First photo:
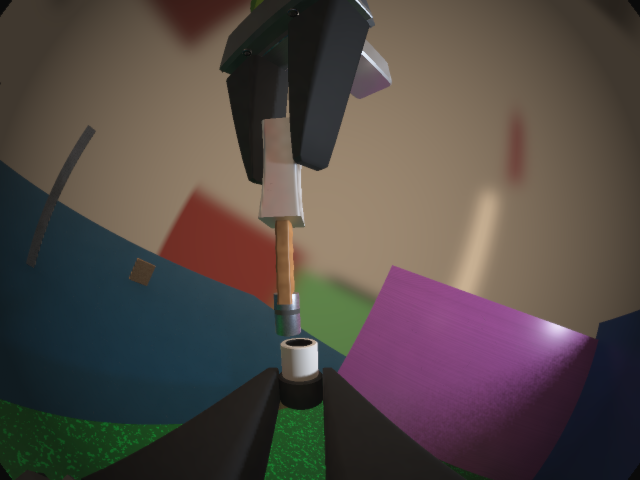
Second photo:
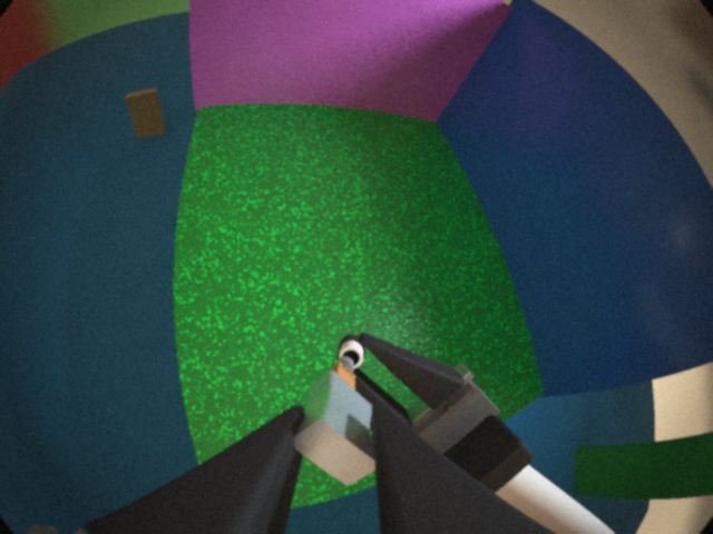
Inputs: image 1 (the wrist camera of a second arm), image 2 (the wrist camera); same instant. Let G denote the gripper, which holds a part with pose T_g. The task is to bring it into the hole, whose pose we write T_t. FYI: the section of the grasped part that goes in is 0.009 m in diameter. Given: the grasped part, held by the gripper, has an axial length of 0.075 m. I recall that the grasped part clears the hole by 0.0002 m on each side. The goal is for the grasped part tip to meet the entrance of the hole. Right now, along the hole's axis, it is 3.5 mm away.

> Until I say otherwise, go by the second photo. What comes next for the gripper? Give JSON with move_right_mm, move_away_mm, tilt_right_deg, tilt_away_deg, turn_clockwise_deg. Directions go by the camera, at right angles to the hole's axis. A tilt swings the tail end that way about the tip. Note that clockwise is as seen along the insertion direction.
{"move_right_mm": 2.8, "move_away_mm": -2.5, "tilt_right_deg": -1, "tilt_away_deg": -2, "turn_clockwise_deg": 0}

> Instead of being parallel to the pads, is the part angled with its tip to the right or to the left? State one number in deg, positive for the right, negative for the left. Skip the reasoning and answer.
0
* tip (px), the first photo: [288, 332]
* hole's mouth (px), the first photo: [298, 342]
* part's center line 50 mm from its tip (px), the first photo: [283, 193]
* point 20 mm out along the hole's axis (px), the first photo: [297, 287]
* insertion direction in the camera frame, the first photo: [0.02, 0.99, -0.13]
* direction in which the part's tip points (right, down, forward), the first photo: [0.04, 0.99, -0.09]
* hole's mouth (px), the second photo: [350, 358]
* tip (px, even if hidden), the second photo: [344, 363]
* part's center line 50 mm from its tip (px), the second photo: [339, 413]
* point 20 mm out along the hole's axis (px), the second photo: [349, 371]
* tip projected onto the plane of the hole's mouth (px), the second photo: [345, 361]
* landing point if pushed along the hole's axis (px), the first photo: [288, 342]

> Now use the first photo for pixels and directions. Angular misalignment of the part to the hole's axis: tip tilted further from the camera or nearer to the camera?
further

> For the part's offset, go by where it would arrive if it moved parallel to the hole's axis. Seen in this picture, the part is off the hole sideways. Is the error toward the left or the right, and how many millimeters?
Toward the left, 3.6 mm

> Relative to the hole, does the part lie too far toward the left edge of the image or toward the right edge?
It lies too far toward the left edge.
